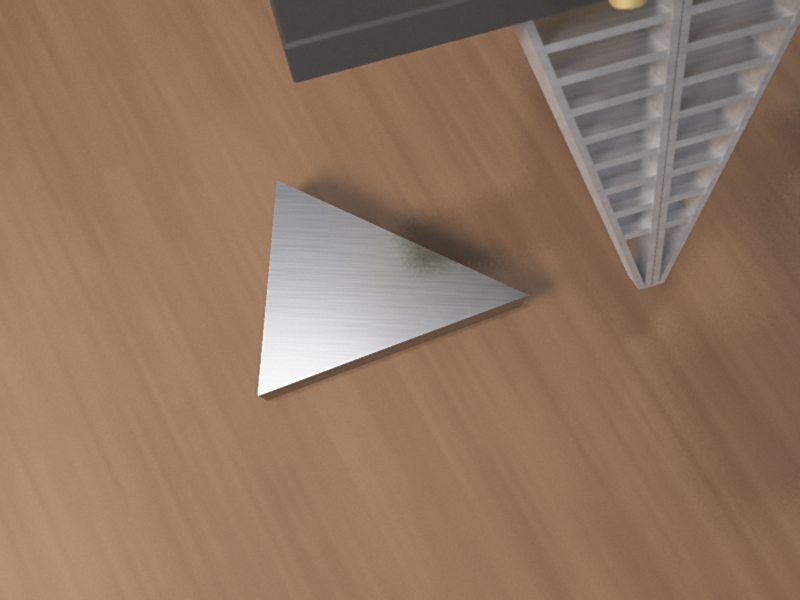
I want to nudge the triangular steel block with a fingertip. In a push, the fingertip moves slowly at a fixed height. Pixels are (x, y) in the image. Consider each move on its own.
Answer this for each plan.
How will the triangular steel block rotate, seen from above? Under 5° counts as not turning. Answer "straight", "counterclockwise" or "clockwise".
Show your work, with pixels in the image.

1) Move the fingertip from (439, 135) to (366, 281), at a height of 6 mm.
Center of mass: (355, 293)
Looking along the push, its line passes 1 mm left of the center of mass.
That leaves almost no lever to turn it.
Answer: straight

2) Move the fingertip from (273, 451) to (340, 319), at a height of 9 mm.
Center of mass: (355, 293)
The line of the push goes through the center of mass.
The fingertip meets that side 46° from head-on, so it slides along it, and the force ends up left of the center of mass.
That turns it clockwise.
Answer: clockwise

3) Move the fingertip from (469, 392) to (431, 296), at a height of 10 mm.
Center of mass: (355, 293)
Looking along the push, its line passes 20 mm right of the center of mass.
Pushing on the right turns it counterclockwise.
Answer: counterclockwise
